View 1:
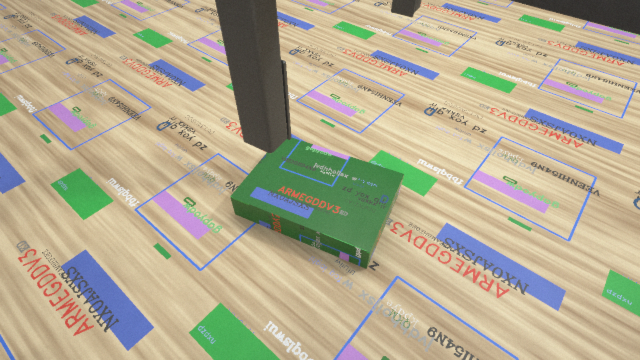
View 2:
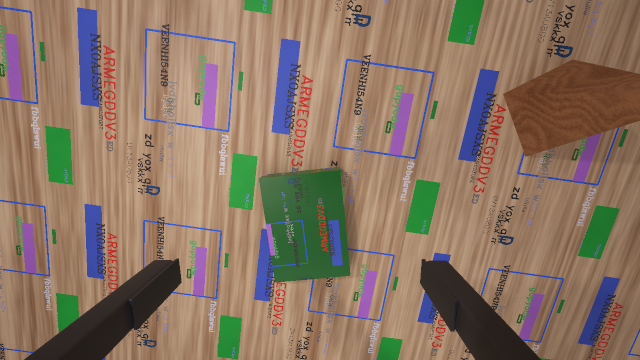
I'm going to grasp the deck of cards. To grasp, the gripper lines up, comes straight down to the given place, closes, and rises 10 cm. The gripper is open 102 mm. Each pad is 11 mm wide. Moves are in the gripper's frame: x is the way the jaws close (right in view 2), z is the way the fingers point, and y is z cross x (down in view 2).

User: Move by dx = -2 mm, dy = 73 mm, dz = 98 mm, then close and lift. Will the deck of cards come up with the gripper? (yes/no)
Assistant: no

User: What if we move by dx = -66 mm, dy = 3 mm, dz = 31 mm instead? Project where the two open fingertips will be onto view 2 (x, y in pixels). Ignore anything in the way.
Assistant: (93, 244) and (277, 244)

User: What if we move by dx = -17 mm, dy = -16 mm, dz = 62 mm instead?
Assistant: (205, 196) and (360, 196)

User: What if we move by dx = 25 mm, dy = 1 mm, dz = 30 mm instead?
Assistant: (256, 242) and (445, 242)

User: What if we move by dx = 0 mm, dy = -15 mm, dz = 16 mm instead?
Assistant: (196, 223) and (409, 223)

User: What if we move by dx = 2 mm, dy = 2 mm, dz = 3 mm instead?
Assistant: (188, 269) and (421, 270)

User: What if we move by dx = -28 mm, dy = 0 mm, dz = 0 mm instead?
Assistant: (115, 270) and (353, 270)
